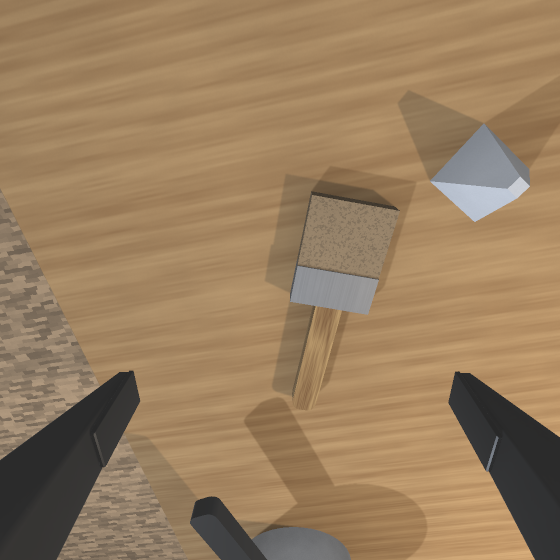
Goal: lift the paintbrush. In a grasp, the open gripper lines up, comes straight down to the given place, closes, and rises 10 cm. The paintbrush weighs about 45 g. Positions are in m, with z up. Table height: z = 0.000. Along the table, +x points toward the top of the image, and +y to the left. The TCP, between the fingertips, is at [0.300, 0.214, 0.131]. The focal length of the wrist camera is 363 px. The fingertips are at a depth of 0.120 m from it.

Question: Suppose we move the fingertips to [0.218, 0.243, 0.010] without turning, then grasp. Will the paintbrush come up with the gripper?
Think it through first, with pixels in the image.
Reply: Open fingertips: [179, 363] and [321, 363]
Their height above the table: 0.010 m
Way in: a finger hits the paintbrush at [323, 357].
Answer: No
